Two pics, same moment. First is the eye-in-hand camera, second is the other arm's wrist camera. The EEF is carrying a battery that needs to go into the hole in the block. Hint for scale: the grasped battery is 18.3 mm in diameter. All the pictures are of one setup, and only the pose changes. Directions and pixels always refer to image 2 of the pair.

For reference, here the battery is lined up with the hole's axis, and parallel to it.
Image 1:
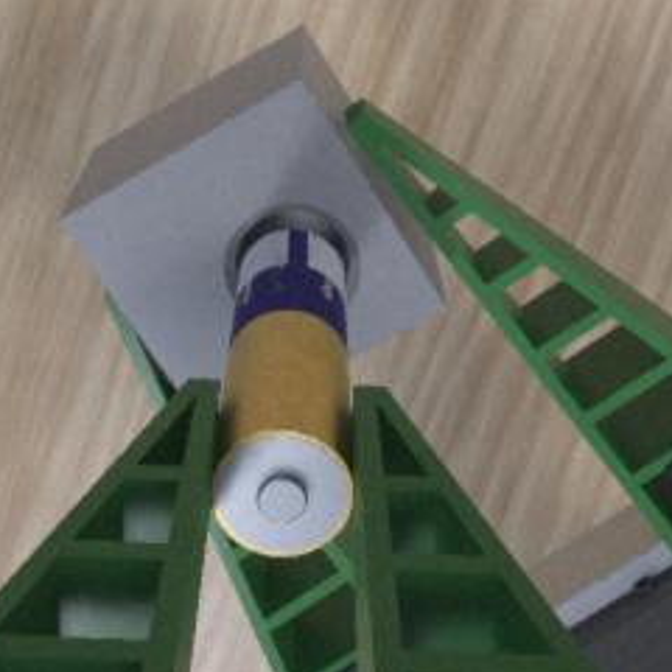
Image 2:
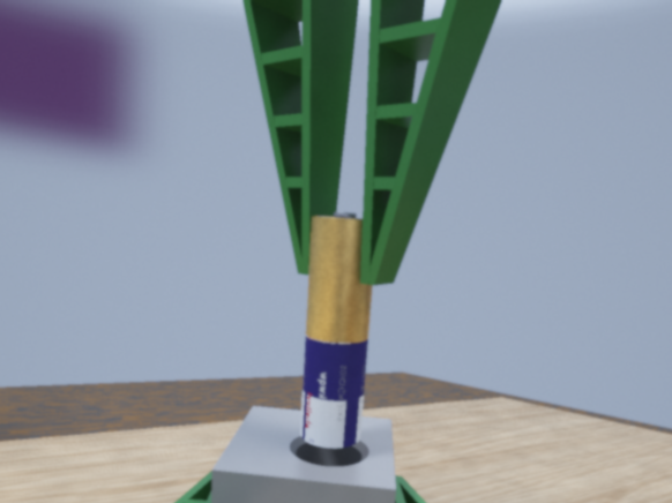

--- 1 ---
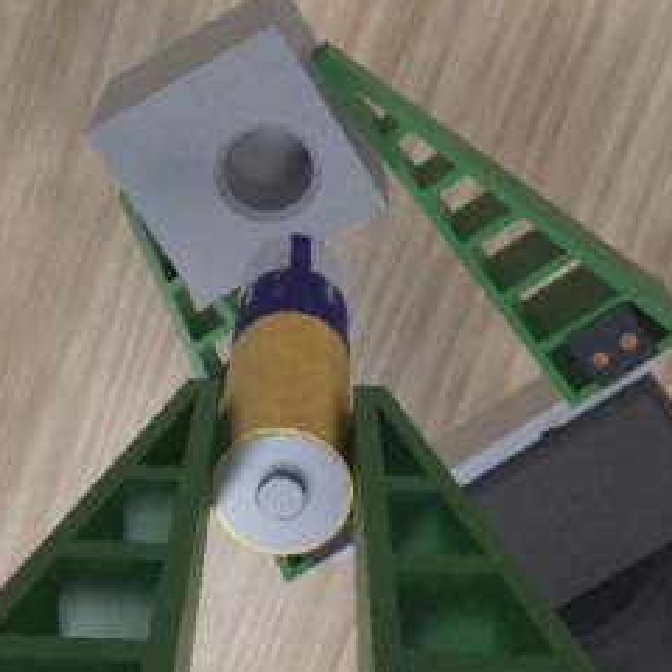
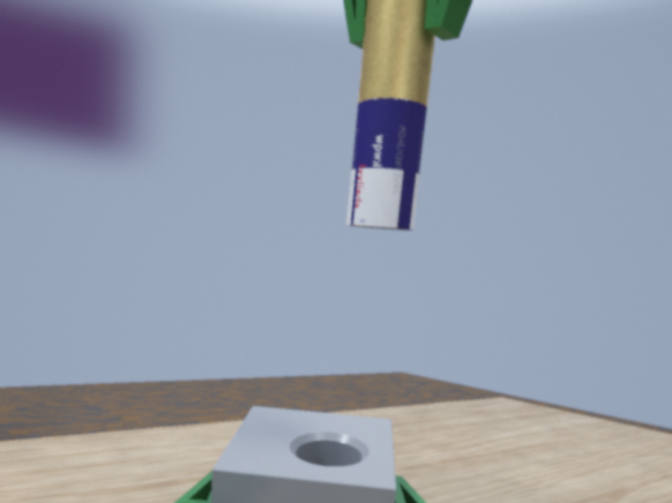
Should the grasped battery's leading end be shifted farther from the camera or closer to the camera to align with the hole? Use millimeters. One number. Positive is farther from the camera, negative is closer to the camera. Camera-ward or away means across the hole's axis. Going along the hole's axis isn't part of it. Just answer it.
-1.3

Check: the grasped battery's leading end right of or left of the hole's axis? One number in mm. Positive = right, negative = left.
9.7
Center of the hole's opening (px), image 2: [329, 448]
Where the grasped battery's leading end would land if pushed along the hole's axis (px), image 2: [360, 449]

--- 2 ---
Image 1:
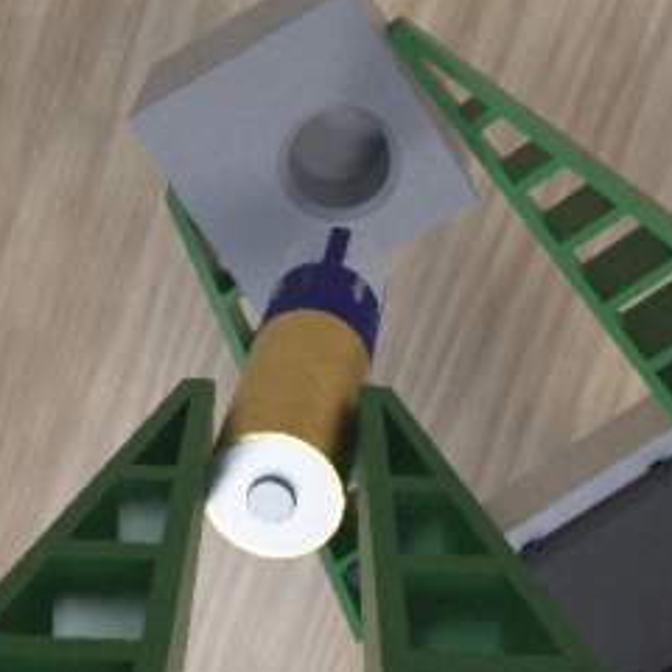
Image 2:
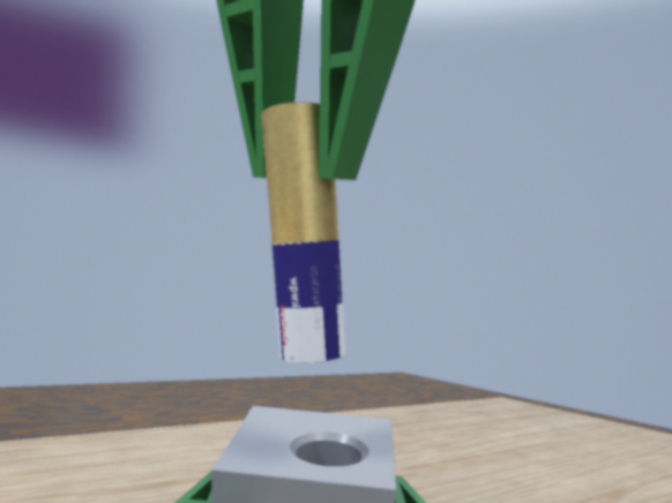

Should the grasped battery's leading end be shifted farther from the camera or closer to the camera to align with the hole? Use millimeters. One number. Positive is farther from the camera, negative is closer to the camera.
6.9

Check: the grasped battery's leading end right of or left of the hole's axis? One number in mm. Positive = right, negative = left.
-6.5
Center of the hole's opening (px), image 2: [329, 448]
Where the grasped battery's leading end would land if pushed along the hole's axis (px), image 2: [307, 456]

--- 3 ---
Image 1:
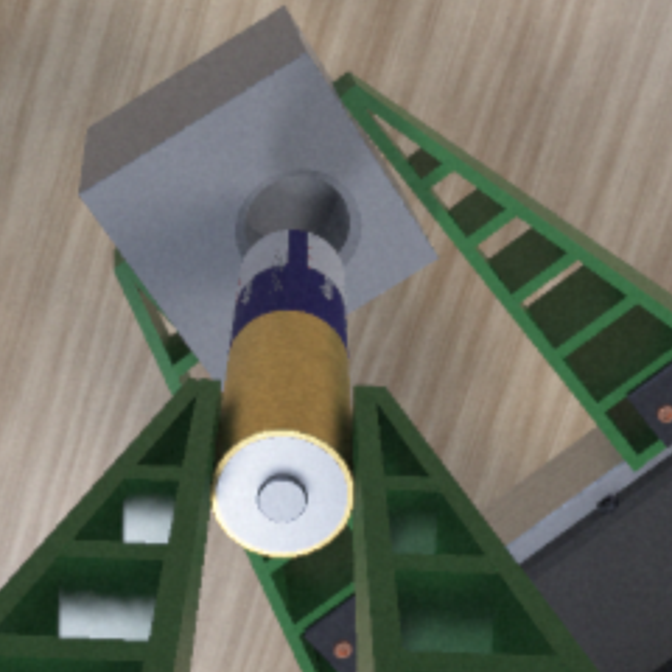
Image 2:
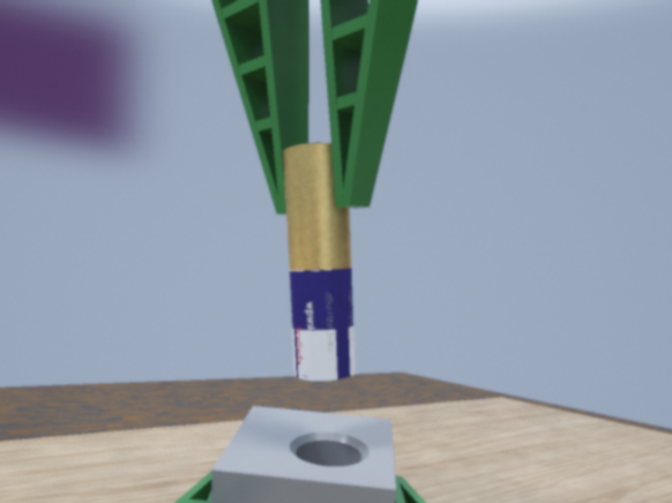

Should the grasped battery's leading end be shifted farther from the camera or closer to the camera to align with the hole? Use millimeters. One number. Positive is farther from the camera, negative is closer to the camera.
-2.7

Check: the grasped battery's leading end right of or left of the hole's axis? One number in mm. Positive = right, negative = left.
-2.8
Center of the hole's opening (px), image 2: [329, 448]
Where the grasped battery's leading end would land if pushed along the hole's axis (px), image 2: [320, 443]

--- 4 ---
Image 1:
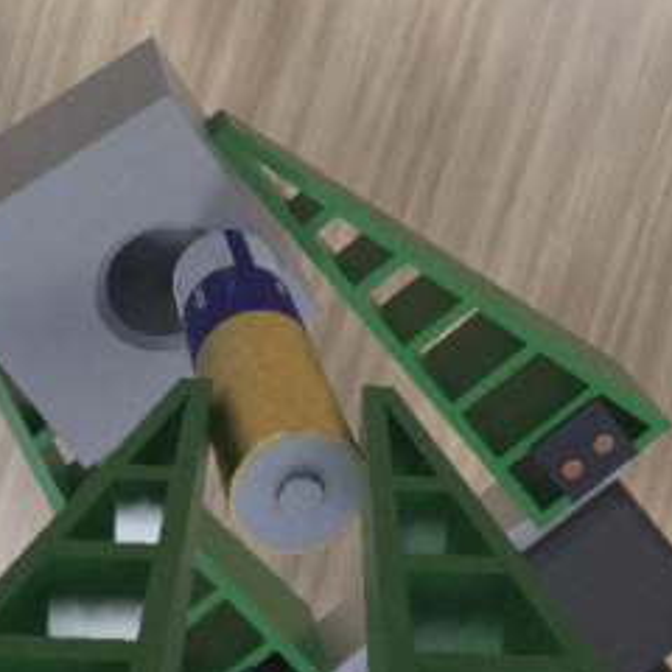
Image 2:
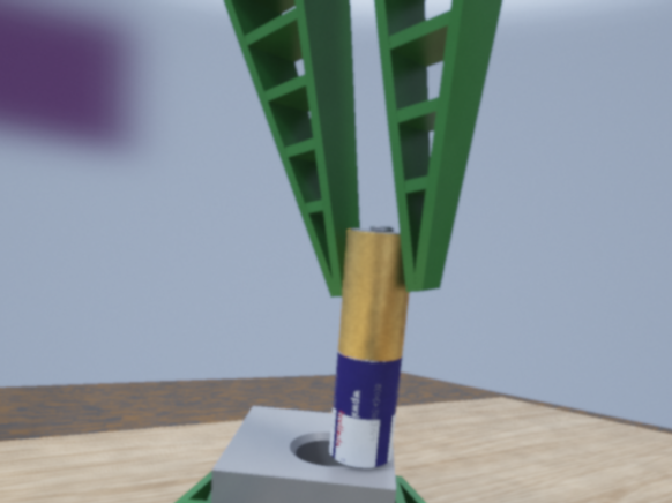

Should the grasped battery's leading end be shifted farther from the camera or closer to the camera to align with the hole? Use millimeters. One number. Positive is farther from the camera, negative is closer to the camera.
4.4

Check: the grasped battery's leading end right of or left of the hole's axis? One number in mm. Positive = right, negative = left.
9.4
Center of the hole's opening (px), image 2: [329, 448]
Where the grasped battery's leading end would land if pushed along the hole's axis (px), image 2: [359, 457]
